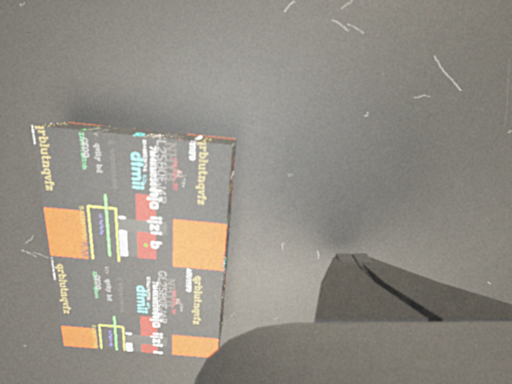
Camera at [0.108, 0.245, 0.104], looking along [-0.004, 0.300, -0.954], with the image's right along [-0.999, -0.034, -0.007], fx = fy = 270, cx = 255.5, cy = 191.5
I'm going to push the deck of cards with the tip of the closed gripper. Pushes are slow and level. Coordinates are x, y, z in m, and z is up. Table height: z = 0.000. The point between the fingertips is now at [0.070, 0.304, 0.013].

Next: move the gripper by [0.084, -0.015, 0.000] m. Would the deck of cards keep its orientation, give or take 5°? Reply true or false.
false

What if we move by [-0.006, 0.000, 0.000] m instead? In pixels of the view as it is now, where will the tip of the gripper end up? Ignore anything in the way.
[365, 269]
